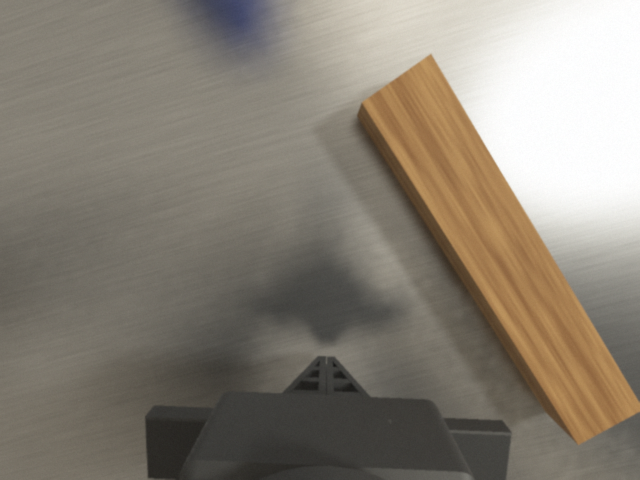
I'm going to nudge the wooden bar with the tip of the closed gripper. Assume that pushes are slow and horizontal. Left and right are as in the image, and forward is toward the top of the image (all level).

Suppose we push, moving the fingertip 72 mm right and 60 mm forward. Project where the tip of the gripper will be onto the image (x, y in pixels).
(502, 226)

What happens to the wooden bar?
It slides, and turns clockwise by about 20° (seen from above).
